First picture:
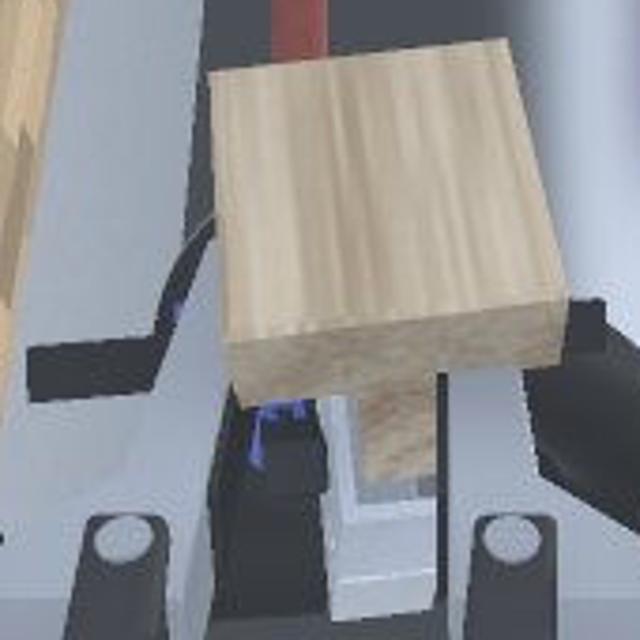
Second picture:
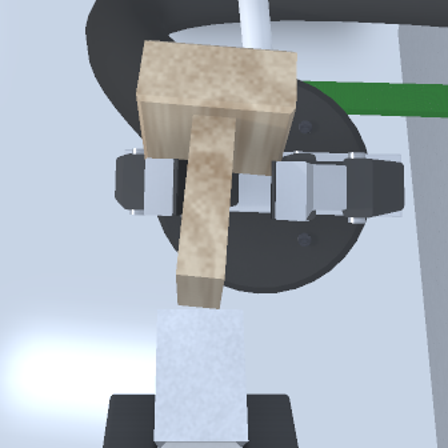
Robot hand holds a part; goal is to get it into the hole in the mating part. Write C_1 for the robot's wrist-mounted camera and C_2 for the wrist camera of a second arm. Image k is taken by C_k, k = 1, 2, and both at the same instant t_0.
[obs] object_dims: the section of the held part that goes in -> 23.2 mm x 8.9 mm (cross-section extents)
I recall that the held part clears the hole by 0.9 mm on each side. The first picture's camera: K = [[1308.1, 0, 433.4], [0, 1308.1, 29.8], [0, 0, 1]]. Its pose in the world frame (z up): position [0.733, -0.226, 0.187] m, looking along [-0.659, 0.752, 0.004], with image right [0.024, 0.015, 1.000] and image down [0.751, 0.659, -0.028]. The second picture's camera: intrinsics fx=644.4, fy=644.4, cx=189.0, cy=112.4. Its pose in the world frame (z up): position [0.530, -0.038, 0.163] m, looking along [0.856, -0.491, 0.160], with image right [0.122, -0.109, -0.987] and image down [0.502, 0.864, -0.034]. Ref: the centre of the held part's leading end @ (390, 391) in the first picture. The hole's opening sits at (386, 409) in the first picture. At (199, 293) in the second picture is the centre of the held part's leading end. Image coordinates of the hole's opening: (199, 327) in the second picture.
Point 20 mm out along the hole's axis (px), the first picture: (397, 336)
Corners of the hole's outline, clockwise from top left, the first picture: (337, 328), (413, 321), (440, 497), (356, 506)
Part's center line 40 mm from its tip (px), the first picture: (379, 221)
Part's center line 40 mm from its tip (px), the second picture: (214, 117)
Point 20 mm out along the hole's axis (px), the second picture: (198, 228)
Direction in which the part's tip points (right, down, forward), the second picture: [-0.10, 0.86, -0.50]
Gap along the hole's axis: 6.8 mm
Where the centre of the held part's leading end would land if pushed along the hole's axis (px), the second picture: (199, 328)
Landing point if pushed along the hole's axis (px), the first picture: (386, 414)
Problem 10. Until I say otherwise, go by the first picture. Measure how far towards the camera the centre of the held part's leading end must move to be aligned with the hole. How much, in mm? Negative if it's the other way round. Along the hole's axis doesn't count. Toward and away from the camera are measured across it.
-0.7
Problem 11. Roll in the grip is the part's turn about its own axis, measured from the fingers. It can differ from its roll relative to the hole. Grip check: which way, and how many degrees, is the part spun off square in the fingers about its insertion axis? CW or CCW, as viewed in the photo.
CCW 8°
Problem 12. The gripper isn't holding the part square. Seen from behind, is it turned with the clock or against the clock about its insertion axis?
It's turned against the clock.
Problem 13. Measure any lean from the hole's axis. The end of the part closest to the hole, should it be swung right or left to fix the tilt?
It should be swung left.
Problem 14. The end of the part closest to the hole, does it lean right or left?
It leans right.
